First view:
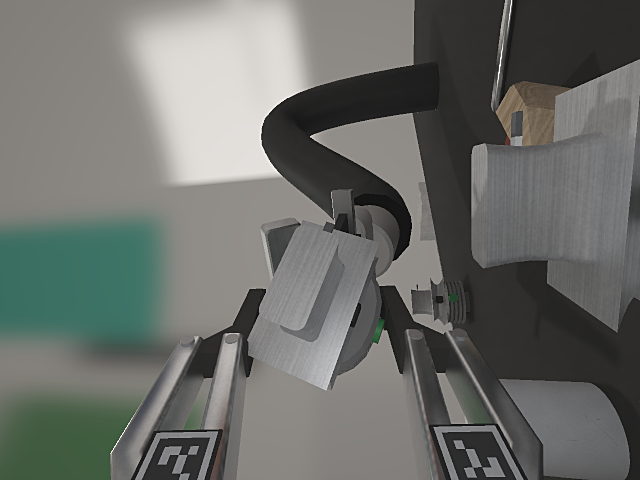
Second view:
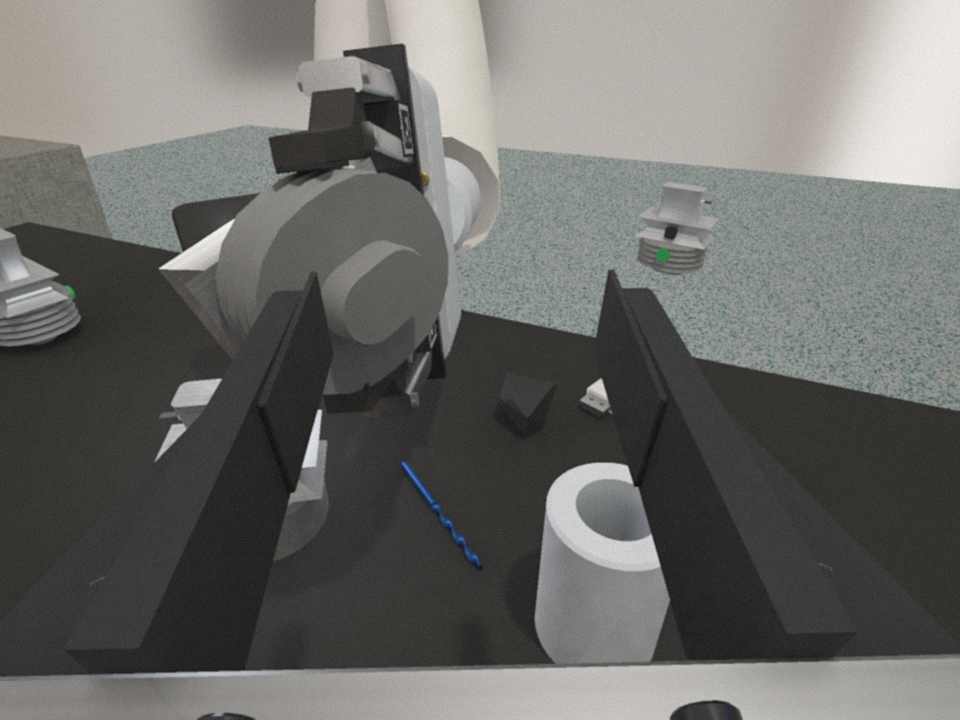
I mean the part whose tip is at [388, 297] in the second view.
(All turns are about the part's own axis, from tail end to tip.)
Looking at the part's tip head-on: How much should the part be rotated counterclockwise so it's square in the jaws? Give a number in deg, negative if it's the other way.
-23

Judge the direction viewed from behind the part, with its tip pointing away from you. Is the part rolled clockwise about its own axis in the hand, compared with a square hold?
yes

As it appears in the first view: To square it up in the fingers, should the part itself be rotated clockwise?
no

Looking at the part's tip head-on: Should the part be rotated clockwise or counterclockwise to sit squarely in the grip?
clockwise
